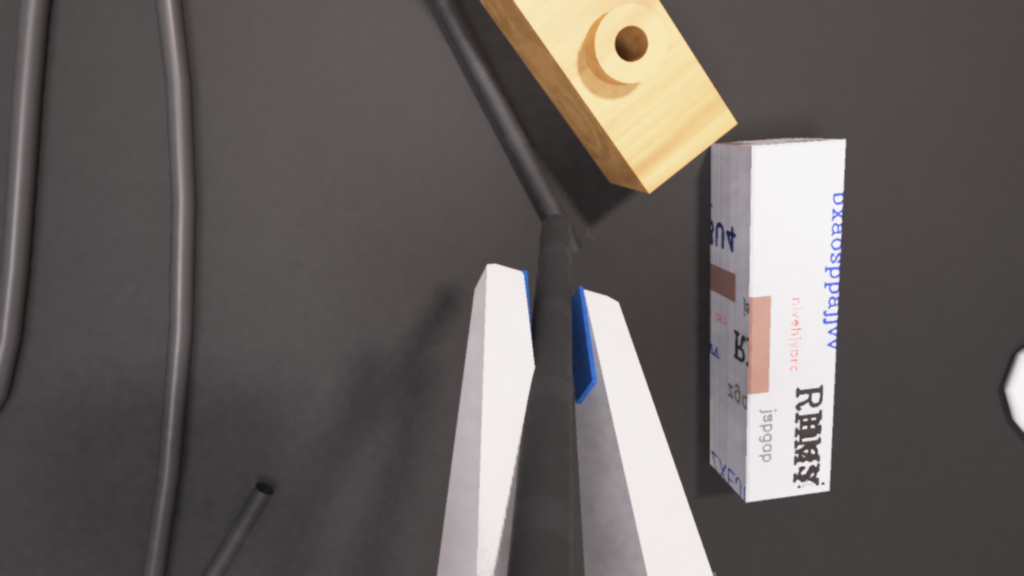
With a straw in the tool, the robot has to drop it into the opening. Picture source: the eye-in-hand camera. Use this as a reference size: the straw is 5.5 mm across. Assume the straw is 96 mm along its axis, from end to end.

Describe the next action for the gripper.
Tilt the straw's rear end 13° right and 14° up in the image, pivoting on its tip. Move the straw 22 mm right and 35 mm up in the image. Then guide it straight in.

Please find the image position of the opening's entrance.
[631, 43]

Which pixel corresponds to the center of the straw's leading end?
[556, 228]

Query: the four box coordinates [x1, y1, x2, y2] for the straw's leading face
[541, 214, 571, 242]

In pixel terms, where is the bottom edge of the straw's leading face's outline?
[556, 242]

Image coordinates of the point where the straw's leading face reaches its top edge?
[556, 214]

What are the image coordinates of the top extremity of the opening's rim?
[632, 25]

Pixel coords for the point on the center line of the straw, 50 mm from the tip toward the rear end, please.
[548, 383]

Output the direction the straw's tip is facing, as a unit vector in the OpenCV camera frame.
[0.07, -0.45, 0.89]

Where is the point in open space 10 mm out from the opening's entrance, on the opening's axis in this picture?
[647, 38]

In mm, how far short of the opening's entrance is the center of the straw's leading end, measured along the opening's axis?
28 mm

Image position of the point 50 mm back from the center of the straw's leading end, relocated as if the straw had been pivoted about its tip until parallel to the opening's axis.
[649, 288]

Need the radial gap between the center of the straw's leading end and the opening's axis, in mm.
41 mm
